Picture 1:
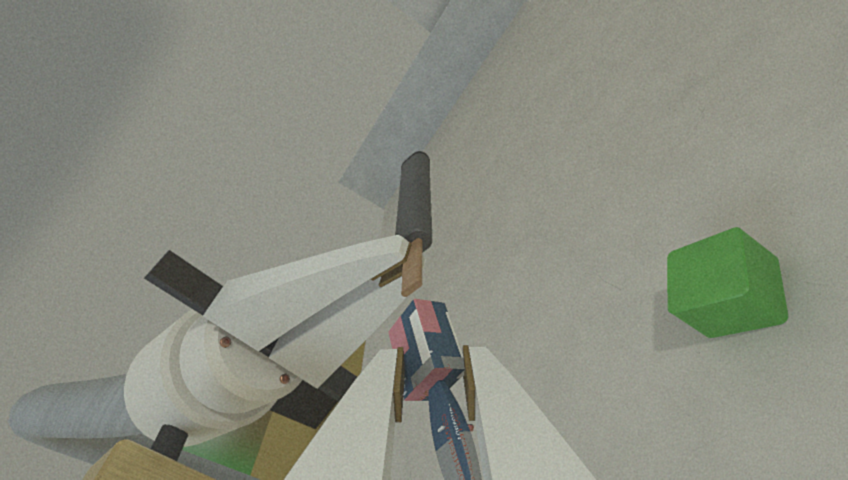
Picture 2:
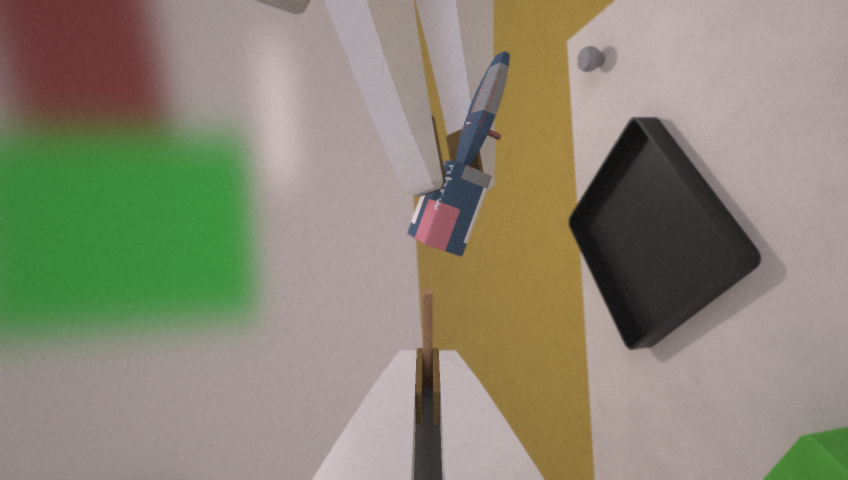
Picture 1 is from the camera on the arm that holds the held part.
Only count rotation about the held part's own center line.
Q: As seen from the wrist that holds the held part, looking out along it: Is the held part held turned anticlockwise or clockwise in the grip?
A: clockwise
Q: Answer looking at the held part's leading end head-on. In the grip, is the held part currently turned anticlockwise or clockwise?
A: anticlockwise
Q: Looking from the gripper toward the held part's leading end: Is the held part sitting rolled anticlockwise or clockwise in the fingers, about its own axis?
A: clockwise
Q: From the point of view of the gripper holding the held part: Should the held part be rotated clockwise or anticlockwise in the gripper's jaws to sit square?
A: anticlockwise
